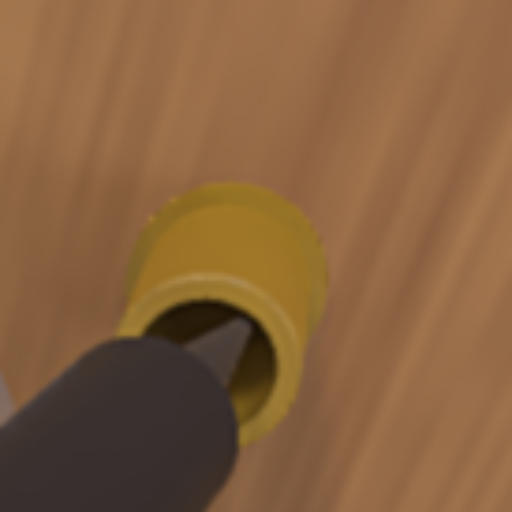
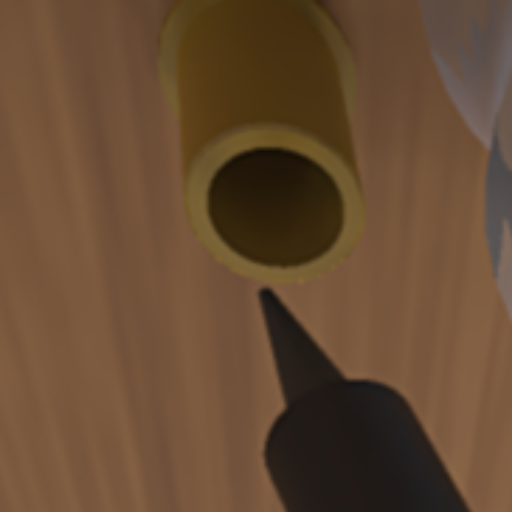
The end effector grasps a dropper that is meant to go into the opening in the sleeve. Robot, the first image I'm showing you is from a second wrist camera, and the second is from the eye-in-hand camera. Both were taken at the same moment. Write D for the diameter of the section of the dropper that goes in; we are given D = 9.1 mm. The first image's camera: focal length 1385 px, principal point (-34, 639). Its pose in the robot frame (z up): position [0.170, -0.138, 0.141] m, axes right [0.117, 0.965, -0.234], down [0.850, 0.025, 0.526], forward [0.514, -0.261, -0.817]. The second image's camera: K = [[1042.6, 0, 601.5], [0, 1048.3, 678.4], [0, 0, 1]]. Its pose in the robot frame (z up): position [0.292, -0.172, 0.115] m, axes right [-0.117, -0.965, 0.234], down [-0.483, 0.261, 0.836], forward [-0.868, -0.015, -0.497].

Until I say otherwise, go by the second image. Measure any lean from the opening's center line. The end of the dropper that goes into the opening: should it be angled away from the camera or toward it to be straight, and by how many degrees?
Toward the camera, 3°
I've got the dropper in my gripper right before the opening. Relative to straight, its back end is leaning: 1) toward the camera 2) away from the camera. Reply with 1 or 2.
1
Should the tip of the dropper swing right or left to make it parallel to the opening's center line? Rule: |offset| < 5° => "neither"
Right
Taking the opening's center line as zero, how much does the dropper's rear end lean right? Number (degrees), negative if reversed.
13
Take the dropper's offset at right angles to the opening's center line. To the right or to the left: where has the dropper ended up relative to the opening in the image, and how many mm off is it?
To the left, 2.3 mm
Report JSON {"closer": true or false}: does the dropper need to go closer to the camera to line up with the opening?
{"closer": true}
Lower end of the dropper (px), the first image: (241, 328)
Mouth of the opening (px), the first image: (204, 368)
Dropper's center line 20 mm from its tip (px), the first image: (168, 404)
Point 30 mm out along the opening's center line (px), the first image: (170, 500)
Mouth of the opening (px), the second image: (277, 210)
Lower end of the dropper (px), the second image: (265, 293)
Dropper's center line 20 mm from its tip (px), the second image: (323, 407)
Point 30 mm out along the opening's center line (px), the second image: (302, 402)
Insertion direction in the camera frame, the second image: [-0.23, -0.84, 0.50]
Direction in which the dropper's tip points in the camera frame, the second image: [-0.45, -0.76, 0.46]
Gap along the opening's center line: 5.1 mm
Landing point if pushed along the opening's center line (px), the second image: (262, 264)
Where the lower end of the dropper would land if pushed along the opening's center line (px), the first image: (244, 310)
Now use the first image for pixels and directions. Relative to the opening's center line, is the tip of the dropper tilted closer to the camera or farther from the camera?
Closer
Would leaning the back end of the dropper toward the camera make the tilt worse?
No
